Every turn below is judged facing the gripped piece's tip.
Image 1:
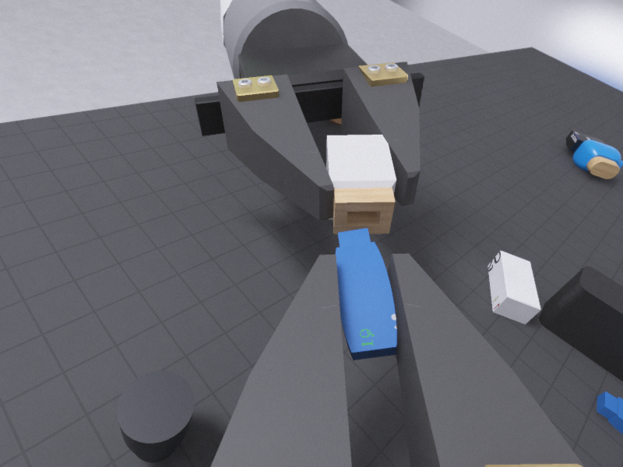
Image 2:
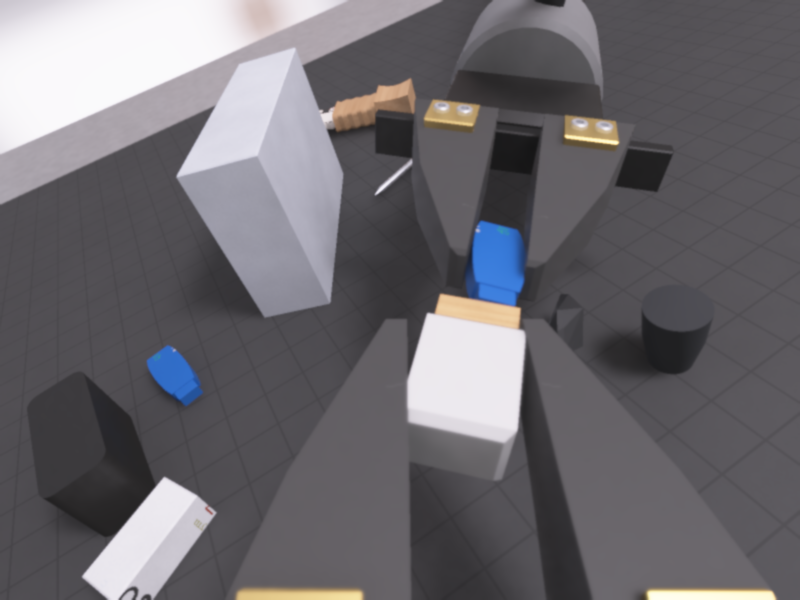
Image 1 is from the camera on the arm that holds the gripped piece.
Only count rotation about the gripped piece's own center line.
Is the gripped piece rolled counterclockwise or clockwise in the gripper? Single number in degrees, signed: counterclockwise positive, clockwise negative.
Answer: -8
